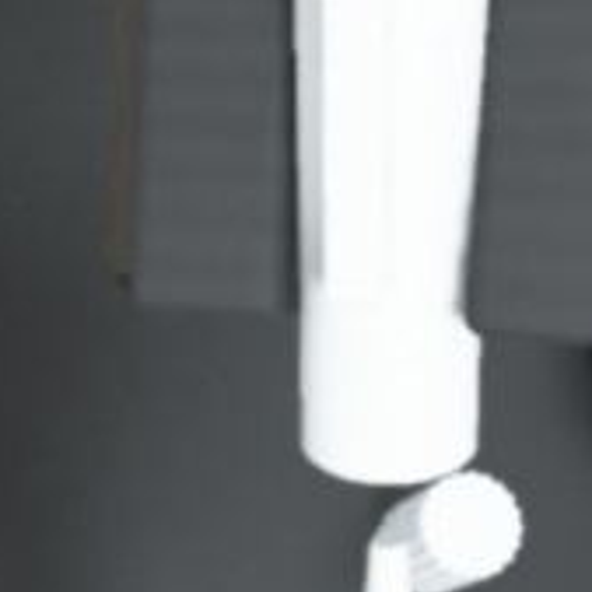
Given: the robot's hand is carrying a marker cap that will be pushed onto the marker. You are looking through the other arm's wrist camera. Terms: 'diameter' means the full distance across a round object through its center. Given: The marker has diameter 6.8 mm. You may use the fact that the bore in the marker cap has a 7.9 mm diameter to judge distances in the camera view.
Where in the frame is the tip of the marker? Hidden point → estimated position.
x=388, y=541

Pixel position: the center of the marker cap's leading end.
x=388, y=446

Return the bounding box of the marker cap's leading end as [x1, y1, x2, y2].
[303, 412, 474, 484]

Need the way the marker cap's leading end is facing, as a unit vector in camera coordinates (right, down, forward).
[0.01, 0.91, 0.41]

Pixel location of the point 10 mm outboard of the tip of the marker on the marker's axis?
x=389, y=389

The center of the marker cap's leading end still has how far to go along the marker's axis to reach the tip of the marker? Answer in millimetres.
6.3 mm

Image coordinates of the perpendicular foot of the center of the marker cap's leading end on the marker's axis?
x=388, y=446

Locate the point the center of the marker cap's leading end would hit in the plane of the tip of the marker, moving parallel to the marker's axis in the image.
x=388, y=541
